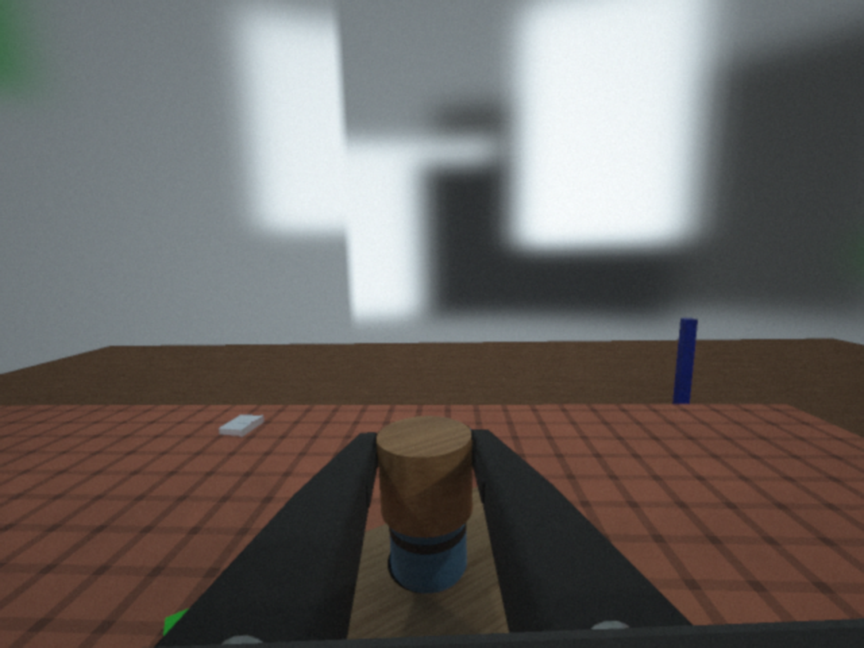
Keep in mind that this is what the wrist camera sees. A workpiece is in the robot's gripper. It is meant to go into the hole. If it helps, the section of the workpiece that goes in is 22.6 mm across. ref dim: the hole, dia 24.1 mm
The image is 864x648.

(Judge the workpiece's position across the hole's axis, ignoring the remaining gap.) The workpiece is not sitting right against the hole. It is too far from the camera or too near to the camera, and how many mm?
Too near to the camera, by 5.1 mm.

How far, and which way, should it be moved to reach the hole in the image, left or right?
1.1 mm left

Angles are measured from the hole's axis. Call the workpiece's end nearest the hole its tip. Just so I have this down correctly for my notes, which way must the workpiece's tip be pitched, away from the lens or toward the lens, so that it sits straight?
Away
